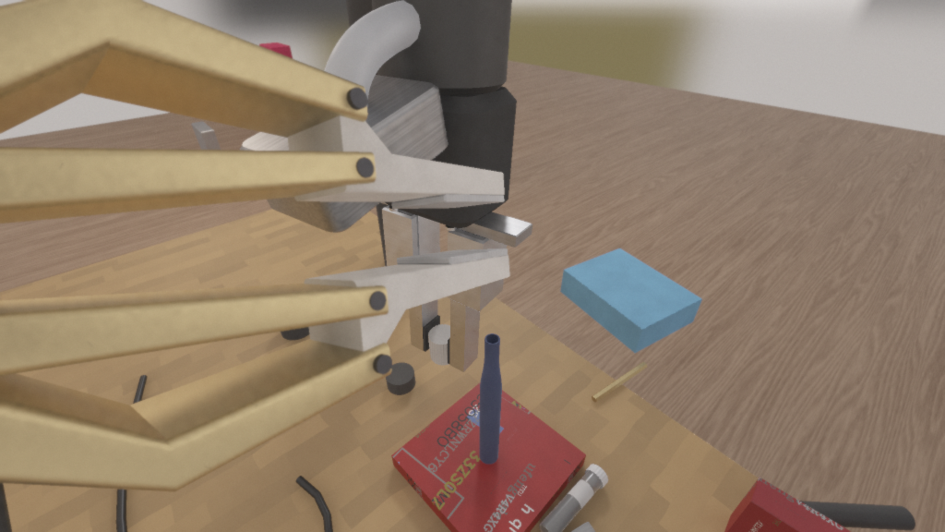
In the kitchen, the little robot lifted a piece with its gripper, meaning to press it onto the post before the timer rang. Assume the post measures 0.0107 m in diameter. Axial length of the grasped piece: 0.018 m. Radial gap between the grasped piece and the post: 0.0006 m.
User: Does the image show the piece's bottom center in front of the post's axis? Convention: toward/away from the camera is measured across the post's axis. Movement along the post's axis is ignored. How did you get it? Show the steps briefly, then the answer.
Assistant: Bottom at (444, 354), post at (492, 338)
Gap along the axis ≈ 9.7 mm
Pushed straight on, it lands at (444, 365)
Its miss has a component of 25.7 px toward the viewer
Scale that way ≈ 1.13 px/mm
Offset = 25.7 / 1.13 = 22.7 mm
Final answer: Yes

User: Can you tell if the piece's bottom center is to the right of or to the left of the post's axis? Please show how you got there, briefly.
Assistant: Bottom at (444, 354), post at (492, 338)
Gap along the axis ≈ 9.7 mm
Pushed straight on, it lands at (444, 365)
Its miss has a component of 48.0 px to the left
Scale that way ≈ 1.51 px/mm
Offset = 48.0 / 1.51 = 31.8 mm
Final answer: Left

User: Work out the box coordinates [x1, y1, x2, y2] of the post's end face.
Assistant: [484, 333, 500, 344]

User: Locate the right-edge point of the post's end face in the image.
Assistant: (500, 338)

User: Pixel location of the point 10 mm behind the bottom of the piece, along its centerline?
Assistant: (443, 343)

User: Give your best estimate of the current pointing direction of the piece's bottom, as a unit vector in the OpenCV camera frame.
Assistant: [0.02, 0.81, 0.59]

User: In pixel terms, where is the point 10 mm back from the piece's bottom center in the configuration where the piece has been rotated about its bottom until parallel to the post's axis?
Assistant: (443, 343)

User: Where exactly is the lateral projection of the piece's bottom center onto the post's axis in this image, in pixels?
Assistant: (492, 328)
